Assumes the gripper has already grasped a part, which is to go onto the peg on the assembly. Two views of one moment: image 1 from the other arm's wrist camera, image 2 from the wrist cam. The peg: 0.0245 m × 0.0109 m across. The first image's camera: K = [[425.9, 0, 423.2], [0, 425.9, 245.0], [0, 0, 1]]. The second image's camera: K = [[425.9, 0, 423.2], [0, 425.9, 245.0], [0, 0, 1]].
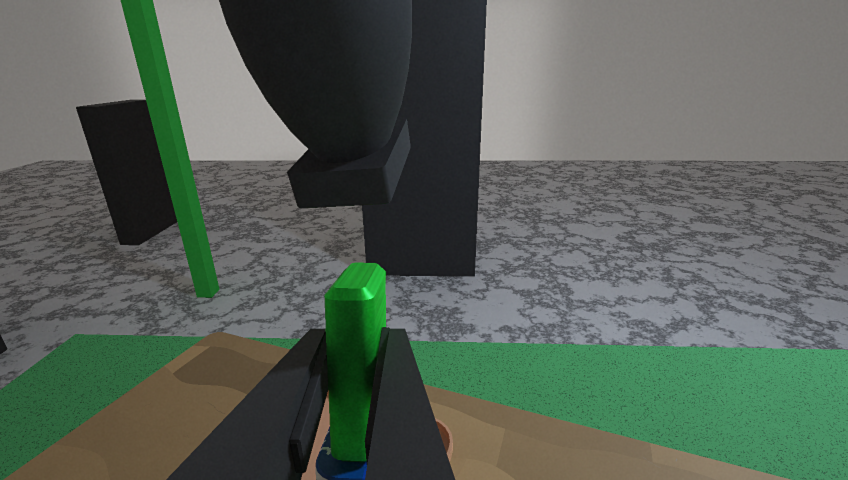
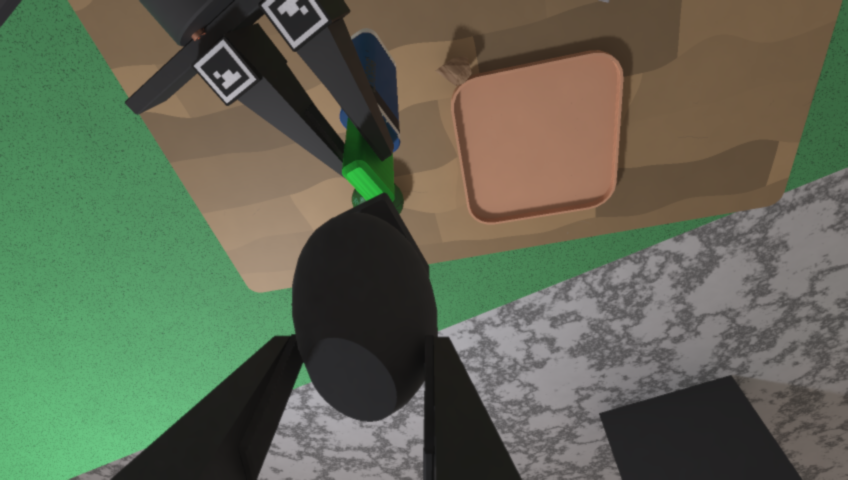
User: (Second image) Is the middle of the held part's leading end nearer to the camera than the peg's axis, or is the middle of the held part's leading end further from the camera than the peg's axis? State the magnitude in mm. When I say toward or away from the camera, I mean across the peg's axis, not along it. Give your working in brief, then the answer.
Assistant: The second image: leading end at (384, 243), peg at (368, 188)
The first image: leading end at (360, 174), peg at (357, 274)
Let g be the gap along the axis, d the offset away from the second image's camera, and s the offset to the right in the second image
s ≈ 6.0 mm
In the second image it looks 19.6 mm out along the axis: 0.62 g + 0.79 d - 0.02 s = 19.6
In the first image it looks 24.4 mm out along the axis: 0.96 g + 0.19 d + 0.21 s = 24.4
Solving: g = 22.7 mm, d = 7.2 mm
Answer: Further, 7.2 mm
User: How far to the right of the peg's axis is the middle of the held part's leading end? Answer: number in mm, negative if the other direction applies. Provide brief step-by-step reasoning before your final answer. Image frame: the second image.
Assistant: Leading end at (384, 243), peg at (368, 188)
Gap along the axis ≈ 22.7 mm
Pushed straight on, it lands at (383, 203)
Its miss has a component of 15.2 px to the right
Scale that way ≈ 2.53 px/mm
Offset = 15.2 / 2.53 = 6.0 mm
Answer: 6.0
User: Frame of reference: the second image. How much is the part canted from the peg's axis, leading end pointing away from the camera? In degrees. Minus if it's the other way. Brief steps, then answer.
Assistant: If it were straight, the part would be seen about 45° from end-on
It's seen about 26° from end-on
Its back end leans 45 - 26 = 19° nearer to the camera, so its leading end points further from the camera
Answer: 19
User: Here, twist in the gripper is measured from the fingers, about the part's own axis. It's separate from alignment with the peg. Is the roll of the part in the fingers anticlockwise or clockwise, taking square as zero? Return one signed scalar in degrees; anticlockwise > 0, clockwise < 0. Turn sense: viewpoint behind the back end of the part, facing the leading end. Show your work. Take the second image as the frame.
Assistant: Across its leading end, its midline runs from (359, 254) to (409, 231)
Square in the fingers, that would run from (355, 242) to (412, 243)
So it's rolled about 27° anticlockwise
Answer: 27
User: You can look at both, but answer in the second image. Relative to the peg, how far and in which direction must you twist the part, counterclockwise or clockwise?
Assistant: Twist it 5° counterclockwise.
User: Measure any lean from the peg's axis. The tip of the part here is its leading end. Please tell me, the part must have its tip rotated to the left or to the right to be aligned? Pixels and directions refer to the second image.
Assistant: To the left.
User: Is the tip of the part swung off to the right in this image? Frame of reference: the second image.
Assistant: Yes.
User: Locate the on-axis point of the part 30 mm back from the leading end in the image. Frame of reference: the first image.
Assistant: (333, 39)
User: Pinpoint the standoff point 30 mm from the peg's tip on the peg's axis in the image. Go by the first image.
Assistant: (354, 143)
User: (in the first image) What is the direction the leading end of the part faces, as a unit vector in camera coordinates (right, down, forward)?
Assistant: [0.11, 0.84, 0.53]
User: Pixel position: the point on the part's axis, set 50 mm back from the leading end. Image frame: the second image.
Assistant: (365, 325)
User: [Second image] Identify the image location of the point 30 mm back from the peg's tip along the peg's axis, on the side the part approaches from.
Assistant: (367, 243)
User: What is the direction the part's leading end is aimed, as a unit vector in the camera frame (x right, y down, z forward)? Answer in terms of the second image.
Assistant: [0.01, -0.43, 0.90]
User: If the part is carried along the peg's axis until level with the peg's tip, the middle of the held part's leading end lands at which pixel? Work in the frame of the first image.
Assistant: (362, 263)
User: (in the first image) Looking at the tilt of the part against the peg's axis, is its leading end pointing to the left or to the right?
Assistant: Right
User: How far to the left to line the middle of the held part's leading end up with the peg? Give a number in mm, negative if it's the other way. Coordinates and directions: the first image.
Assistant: 1.3
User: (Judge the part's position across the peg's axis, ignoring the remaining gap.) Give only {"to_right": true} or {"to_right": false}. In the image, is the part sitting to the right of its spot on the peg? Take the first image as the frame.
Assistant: {"to_right": true}
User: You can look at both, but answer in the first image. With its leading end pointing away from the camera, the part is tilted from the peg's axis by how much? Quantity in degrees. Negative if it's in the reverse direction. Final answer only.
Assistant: 18
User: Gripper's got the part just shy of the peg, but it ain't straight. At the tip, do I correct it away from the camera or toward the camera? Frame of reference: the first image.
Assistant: Toward
